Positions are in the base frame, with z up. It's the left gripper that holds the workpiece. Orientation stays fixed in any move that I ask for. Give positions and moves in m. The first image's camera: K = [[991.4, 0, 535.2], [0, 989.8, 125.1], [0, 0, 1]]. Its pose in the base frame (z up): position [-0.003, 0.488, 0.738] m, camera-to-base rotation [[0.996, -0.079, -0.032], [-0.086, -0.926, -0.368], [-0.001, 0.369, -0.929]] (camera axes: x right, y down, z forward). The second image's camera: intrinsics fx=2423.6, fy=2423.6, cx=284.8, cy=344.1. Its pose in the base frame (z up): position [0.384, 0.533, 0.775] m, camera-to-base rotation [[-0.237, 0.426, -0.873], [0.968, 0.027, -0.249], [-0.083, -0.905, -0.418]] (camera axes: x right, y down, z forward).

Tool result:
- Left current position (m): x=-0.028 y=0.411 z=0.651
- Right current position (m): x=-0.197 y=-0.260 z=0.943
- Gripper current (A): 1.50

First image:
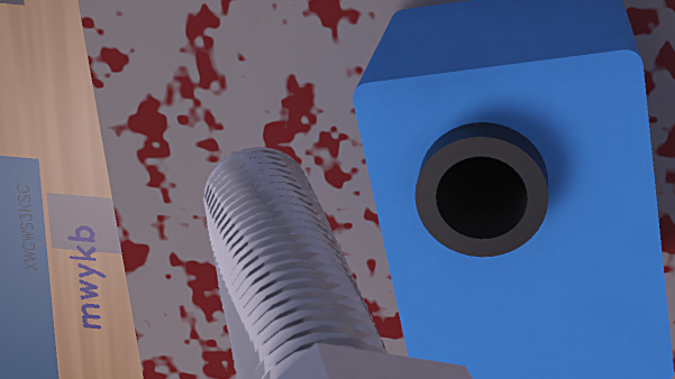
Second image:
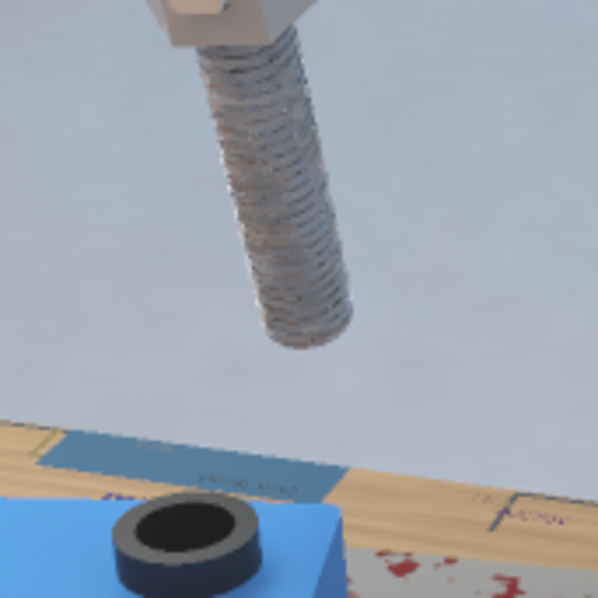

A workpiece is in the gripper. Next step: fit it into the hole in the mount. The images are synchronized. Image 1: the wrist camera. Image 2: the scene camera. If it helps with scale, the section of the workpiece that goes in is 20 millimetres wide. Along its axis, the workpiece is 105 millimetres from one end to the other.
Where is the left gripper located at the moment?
x=-0.028 y=0.411 z=0.651
